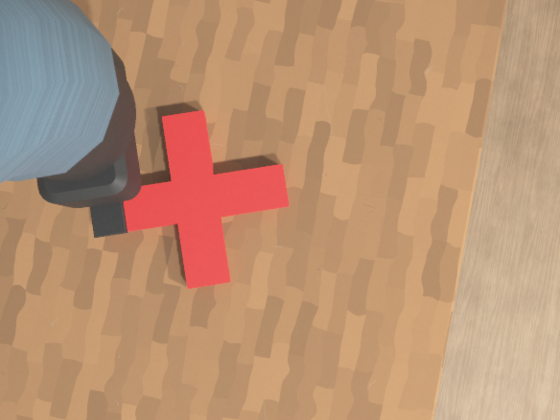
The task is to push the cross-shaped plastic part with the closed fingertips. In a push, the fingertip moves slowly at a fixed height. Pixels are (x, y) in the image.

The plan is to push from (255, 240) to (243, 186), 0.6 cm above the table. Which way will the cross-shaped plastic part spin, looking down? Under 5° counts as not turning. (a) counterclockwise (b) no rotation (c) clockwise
a
